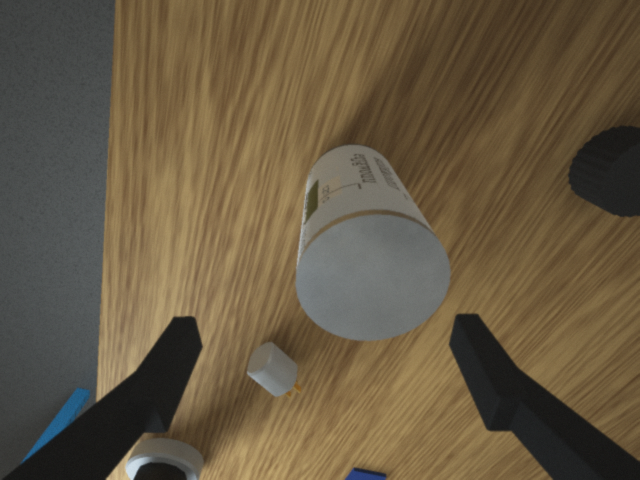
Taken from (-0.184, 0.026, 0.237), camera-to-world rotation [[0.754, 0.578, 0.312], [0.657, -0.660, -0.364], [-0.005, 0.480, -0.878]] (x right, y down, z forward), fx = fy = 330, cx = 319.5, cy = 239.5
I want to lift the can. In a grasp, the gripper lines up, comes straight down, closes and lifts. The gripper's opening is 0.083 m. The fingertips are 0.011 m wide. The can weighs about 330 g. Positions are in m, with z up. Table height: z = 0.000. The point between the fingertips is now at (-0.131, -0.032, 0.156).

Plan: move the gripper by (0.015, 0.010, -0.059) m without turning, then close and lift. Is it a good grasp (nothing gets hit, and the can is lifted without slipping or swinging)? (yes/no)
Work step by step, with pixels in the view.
Open fingertips: (276, 249) and (444, 247)
Their height above the table: 0.097 m
Way in: clear.
The fingers overlap it by 0.025 m from their tips.
Width at the pads: 0.065 m
Once gripped, the pads press on it head-on.
Weight: about 330 g
Center of mass: (358, 223), 0.004 m horizontally from the middle of where it's gripped
The pads can hold that.
Answer: yes

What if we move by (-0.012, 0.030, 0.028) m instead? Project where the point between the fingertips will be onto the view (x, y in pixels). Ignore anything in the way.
(377, 317)
